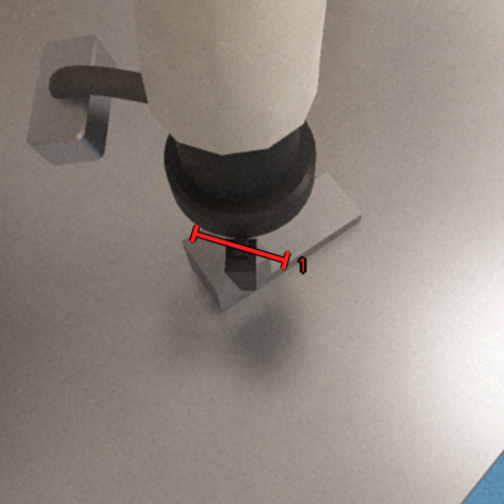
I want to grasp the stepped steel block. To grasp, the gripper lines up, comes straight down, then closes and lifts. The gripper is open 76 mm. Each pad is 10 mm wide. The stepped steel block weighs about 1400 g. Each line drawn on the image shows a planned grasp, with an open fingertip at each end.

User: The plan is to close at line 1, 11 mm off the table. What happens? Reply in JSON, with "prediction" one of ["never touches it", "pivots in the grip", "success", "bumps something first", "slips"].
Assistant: {"prediction": "bumps something first"}
